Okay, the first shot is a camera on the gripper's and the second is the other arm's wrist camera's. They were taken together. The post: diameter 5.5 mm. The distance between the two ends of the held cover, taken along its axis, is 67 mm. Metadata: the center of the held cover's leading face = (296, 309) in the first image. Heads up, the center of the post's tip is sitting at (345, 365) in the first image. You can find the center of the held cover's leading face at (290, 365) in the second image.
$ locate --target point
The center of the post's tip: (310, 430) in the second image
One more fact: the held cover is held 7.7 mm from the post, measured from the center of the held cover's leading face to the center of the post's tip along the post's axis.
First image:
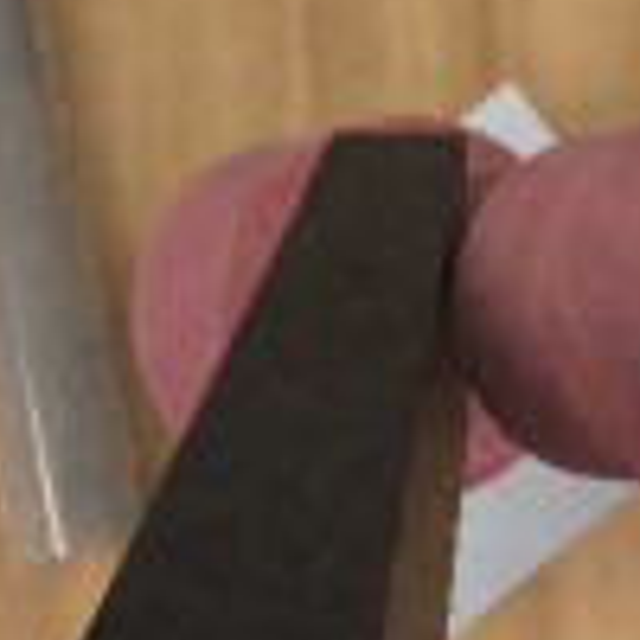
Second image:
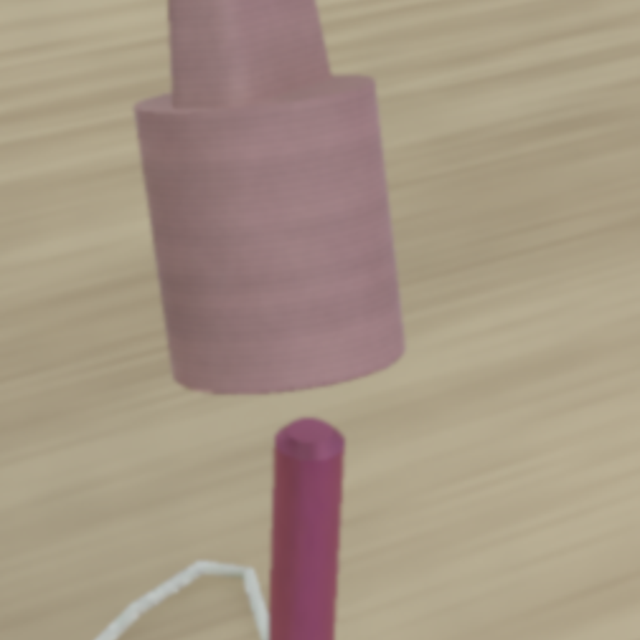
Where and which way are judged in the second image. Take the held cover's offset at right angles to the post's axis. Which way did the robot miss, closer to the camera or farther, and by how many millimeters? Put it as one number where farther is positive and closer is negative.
-2.9 mm

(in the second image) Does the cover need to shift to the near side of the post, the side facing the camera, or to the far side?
far

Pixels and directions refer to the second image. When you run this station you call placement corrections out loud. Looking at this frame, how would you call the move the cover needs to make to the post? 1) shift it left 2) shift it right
2

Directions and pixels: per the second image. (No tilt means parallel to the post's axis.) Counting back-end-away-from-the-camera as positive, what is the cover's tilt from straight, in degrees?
19 degrees

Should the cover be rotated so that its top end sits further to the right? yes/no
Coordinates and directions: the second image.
yes

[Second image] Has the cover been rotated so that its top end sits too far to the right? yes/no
no
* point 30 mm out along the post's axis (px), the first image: (276, 367)
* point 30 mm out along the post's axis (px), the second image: (325, 75)
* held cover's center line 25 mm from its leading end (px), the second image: (245, 25)
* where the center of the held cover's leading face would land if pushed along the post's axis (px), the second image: (287, 450)
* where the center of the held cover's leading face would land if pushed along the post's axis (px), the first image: (313, 311)

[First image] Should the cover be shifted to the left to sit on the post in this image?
No

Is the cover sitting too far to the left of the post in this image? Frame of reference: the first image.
Yes
